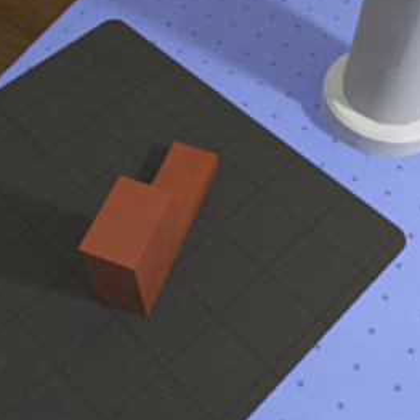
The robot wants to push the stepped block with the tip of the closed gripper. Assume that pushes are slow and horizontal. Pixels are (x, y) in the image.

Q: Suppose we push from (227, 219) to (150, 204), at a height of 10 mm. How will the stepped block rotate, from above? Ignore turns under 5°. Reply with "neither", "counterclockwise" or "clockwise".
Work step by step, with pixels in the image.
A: In the image, it goes mostly left.
The center of mass is at (145, 234). Projected to the push's height, it's at (148, 247).
The push's line passes above the center of mass.
Pushing left, above the center of mass, turns it counterclockwise.
Answer: counterclockwise
